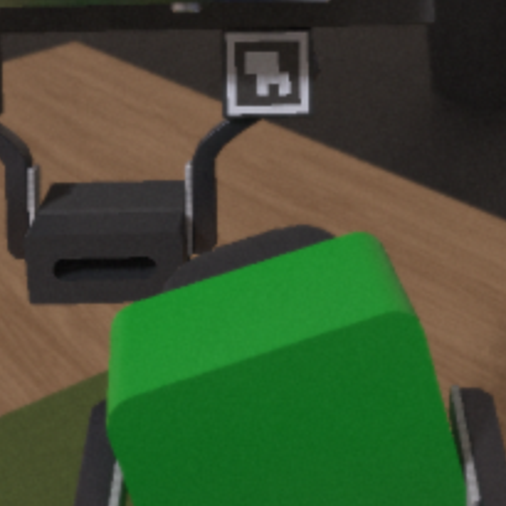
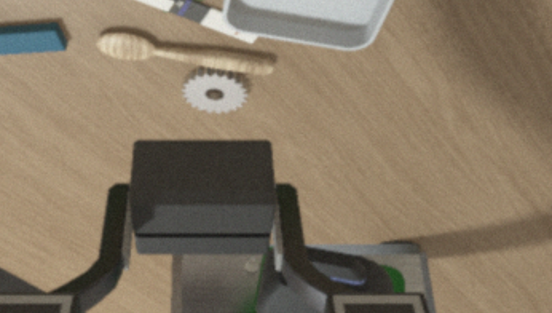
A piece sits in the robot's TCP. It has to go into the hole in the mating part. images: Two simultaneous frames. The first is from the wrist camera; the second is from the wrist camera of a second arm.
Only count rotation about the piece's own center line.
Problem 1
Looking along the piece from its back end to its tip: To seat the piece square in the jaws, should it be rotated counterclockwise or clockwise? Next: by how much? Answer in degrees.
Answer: Clockwise, 14 degrees
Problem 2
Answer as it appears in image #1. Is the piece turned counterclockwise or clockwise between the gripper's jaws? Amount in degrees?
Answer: Counterclockwise, 14 degrees
